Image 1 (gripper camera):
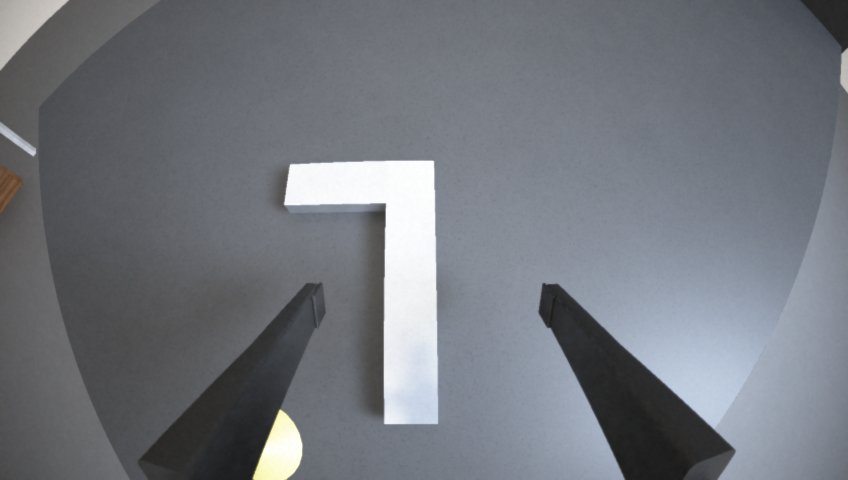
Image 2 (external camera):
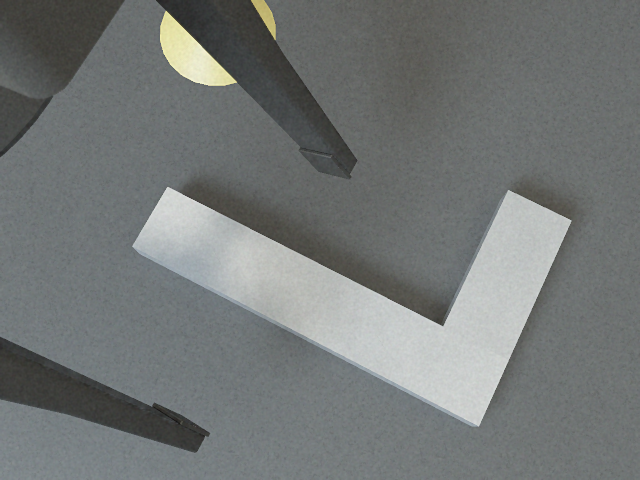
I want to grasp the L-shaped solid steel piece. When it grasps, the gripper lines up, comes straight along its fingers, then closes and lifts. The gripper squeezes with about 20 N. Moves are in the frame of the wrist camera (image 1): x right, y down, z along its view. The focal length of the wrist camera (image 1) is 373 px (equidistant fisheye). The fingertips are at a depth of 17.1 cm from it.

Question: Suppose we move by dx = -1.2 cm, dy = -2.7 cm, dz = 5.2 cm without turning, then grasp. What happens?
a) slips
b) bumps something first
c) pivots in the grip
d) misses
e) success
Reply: e

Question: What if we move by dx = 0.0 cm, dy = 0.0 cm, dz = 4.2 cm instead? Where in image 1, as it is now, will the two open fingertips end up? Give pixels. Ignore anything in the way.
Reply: (343, 286) and (518, 287)

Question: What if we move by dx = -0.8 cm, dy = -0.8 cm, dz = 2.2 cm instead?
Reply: (320, 276) and (513, 277)

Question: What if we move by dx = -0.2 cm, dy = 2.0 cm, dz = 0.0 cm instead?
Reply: (322, 338) and (534, 338)

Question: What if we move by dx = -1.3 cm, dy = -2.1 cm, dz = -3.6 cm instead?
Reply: (268, 255) and (538, 256)

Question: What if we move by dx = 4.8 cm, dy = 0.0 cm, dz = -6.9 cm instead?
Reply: (428, 337) and (716, 318)

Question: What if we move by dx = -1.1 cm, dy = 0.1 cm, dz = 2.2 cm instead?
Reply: (316, 293) and (509, 294)
